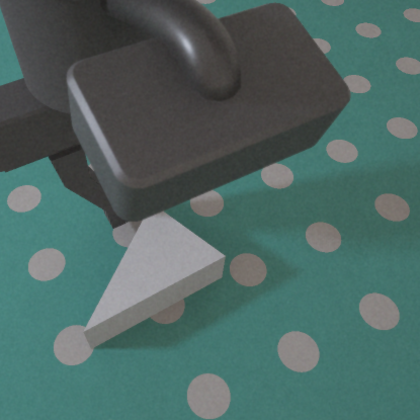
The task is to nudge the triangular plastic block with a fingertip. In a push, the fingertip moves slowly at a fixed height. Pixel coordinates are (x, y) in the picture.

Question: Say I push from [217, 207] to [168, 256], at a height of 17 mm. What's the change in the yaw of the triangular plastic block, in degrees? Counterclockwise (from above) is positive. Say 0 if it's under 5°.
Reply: 0
